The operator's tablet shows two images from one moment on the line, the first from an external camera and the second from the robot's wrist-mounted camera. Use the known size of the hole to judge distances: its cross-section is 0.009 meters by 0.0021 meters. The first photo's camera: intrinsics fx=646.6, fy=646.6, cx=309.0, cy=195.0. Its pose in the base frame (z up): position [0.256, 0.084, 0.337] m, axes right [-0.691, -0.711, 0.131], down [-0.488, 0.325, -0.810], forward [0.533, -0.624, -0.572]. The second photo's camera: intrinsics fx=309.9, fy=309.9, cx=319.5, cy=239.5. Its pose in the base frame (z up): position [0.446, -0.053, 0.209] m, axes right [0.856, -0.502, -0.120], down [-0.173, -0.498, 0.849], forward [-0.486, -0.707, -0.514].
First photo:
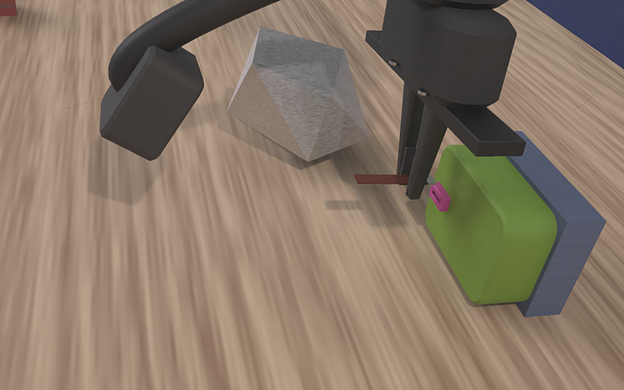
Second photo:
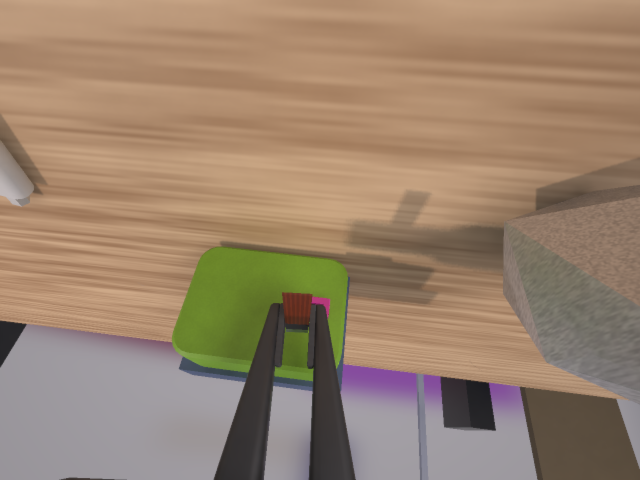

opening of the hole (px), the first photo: (435, 196)
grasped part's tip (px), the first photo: (433, 179)
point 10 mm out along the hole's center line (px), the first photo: (416, 197)
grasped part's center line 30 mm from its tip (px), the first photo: (371, 179)
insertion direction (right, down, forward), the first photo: [0.97, -0.02, 0.26]
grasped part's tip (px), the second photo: (297, 331)
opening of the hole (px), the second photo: (311, 304)
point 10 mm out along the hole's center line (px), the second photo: (311, 295)
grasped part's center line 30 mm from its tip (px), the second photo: (297, 303)
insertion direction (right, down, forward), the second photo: [-0.02, 0.52, 0.86]
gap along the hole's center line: 5.9 mm
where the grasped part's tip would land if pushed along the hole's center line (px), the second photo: (297, 335)
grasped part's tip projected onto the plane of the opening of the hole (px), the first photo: (444, 179)

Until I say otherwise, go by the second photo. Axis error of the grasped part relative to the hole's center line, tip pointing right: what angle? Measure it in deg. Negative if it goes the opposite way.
-3

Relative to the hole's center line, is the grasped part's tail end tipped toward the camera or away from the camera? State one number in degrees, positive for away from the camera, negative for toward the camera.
-1

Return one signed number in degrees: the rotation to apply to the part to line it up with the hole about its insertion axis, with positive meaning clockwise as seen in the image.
5

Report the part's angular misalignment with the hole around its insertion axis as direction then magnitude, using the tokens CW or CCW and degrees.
CCW 5

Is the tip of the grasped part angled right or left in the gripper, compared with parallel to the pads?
left

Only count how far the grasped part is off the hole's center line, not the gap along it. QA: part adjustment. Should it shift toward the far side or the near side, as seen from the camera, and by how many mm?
Far side, 11.3 mm

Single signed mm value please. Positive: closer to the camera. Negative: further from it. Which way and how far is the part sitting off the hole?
11.3

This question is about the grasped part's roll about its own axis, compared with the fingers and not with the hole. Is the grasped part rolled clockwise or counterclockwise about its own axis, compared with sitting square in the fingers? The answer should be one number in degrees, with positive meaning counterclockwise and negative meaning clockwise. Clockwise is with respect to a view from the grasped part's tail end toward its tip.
0

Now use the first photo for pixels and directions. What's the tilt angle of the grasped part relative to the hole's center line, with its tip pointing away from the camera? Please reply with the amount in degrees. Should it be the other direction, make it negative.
-2

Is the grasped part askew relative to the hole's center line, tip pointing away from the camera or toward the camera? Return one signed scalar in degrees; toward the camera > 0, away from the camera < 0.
2

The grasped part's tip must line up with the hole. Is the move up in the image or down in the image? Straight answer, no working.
down

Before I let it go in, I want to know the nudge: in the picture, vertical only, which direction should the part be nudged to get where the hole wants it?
Down
